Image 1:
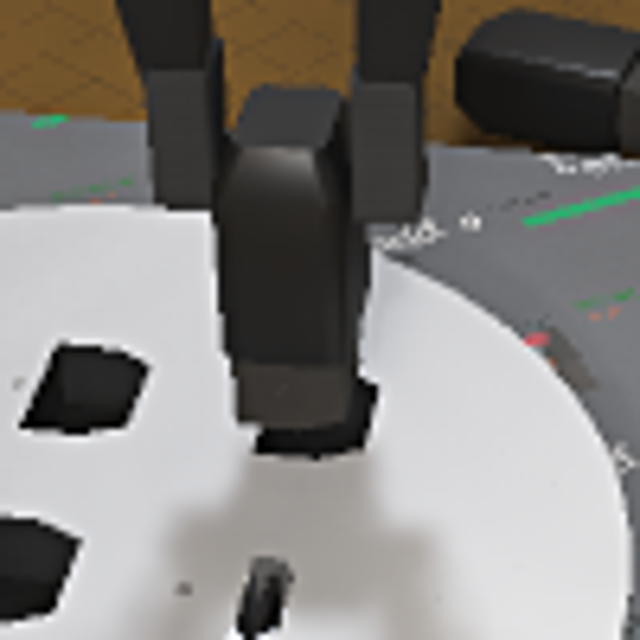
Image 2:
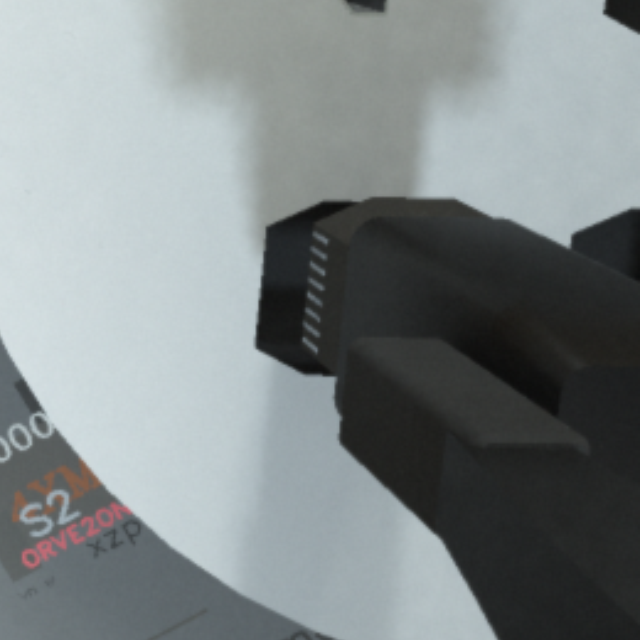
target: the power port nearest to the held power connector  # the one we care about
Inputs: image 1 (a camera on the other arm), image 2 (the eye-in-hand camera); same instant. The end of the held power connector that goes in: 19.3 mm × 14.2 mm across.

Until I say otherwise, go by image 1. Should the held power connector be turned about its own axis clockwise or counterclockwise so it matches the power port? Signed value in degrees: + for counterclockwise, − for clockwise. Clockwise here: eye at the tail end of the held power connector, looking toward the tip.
-1
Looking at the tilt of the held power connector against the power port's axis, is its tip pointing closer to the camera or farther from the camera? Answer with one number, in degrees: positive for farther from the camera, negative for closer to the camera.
0
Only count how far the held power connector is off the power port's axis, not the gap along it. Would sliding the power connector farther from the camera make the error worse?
No
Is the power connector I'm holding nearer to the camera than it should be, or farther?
It's nearer than it should be.
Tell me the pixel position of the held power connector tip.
(301, 386)
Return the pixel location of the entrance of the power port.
(319, 412)
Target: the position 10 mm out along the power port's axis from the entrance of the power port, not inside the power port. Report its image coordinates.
(317, 354)
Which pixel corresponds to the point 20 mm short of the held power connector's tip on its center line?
(295, 264)
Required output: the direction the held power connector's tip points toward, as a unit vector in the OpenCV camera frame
[0.01, 0.87, 0.49]
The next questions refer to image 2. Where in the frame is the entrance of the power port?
(328, 289)
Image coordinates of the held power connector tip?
(374, 285)
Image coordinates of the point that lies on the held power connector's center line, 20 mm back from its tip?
(475, 354)
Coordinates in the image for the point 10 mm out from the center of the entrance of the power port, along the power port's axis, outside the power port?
(370, 320)
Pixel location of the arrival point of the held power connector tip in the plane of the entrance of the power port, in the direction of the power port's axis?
(347, 267)
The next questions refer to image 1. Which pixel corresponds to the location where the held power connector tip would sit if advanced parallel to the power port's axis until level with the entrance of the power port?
(303, 423)
